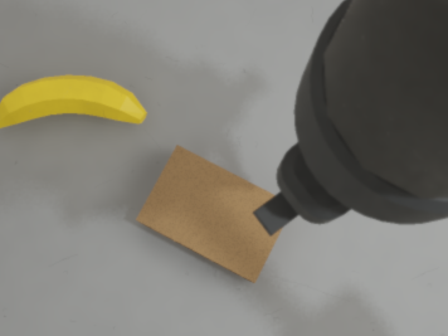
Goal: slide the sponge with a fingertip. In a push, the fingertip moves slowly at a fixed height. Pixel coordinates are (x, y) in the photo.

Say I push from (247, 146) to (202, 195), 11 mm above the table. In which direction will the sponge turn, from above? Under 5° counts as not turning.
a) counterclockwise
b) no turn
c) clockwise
a
